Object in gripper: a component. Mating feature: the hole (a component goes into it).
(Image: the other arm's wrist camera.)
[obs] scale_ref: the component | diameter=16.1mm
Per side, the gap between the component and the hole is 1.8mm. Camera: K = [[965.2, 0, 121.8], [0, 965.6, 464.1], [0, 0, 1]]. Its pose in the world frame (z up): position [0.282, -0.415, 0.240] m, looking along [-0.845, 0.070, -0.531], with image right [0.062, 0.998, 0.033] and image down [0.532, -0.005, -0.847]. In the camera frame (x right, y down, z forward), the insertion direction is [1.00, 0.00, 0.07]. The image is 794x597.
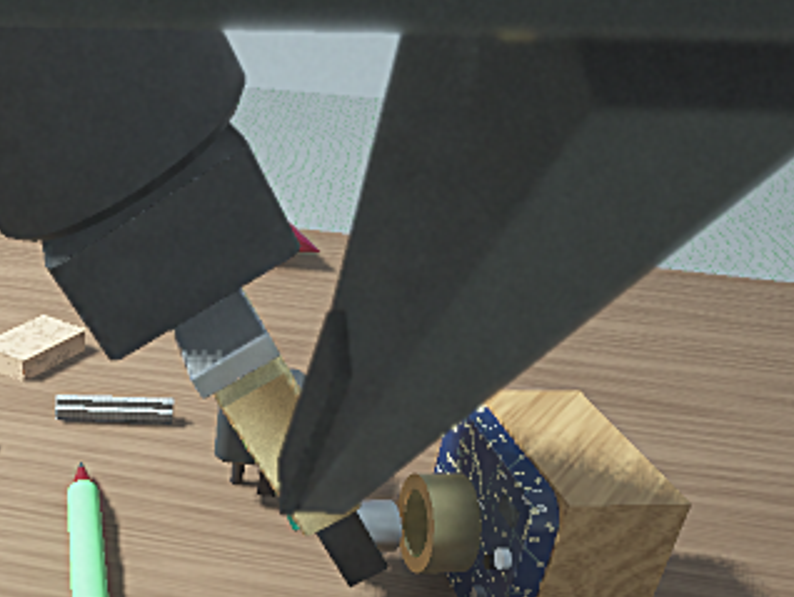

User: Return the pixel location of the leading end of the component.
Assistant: (390, 525)
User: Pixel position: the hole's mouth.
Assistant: (414, 523)
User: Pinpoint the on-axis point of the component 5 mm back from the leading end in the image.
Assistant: (374, 526)
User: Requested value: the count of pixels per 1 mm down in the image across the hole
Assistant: 3.3
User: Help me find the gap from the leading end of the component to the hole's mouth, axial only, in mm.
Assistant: 7.8
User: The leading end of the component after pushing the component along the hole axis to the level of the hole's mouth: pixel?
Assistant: (415, 525)
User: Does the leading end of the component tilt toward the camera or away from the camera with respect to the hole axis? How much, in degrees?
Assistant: 4° away
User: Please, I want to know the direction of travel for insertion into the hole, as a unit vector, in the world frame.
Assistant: [0.00, 1.00, 0.00]
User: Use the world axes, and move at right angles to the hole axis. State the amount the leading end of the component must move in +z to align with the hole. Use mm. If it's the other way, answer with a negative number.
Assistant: 0.3
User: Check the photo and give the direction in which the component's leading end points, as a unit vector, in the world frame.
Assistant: [-0.09, 1.00, 0.01]
